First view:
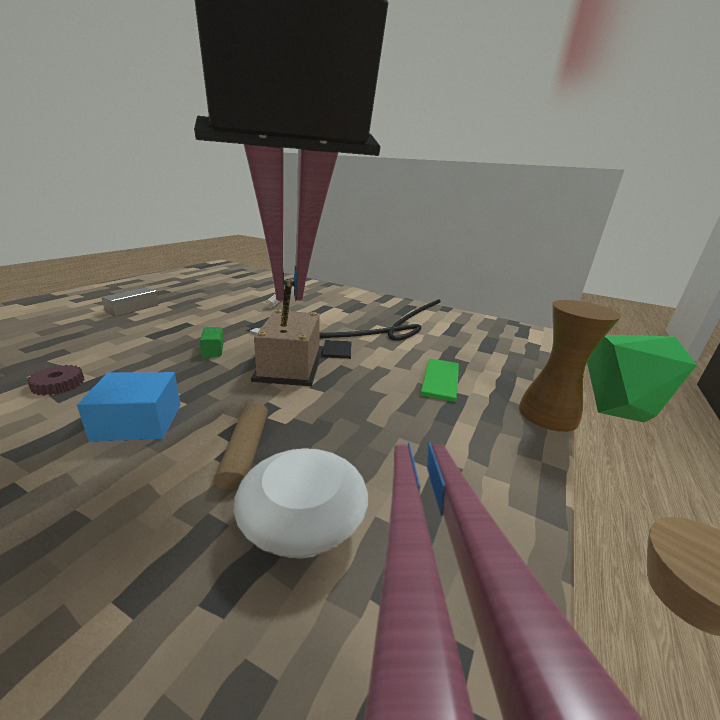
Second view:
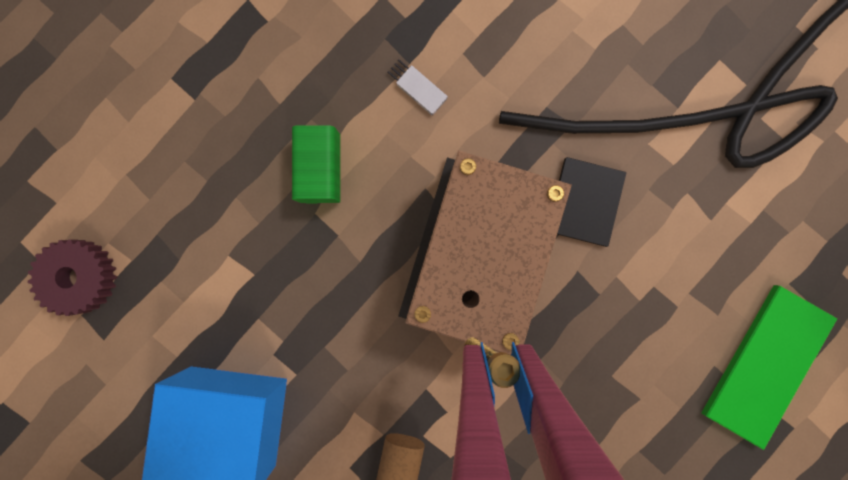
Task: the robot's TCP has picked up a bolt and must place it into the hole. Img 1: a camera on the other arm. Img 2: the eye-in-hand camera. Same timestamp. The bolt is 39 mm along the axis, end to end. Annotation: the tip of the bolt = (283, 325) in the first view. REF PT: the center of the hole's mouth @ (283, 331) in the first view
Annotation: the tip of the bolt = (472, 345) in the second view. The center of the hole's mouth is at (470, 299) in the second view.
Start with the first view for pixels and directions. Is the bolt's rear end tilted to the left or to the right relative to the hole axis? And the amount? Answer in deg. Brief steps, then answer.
Tip at (283, 325)
30 mm back along its center line: (287, 291)
If it were straight, that would be at (282, 291)
The difference has a component of 5.2 px to the right
At about 1.26 px/mm, that's 5.2 / 1.26 = 4.1 mm
Its rear end leans asin(4.1 / 30) = 8° that way, so its tip points to the left
So: 8° right

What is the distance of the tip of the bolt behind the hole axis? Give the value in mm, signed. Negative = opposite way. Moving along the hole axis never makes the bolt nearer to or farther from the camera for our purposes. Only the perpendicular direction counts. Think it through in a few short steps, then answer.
Tip at (283, 325), hole at (283, 331)
Gap along the axis ≈ 11.6 mm
Pushed straight in, it lands at (284, 338)
Its miss has a component of 7.0 px toward the viewer
Scale that way ≈ 0.45 px/mm
Offset = 7.0 / 0.45 = 15.6 mm
So: -15.6
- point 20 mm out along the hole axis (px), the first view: (282, 310)
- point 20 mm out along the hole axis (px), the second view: (476, 305)
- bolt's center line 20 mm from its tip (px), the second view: (486, 357)
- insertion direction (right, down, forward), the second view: [0.00, 0.03, 1.00]
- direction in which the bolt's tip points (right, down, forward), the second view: [-0.13, 0.04, 0.99]
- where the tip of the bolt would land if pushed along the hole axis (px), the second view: (469, 339)
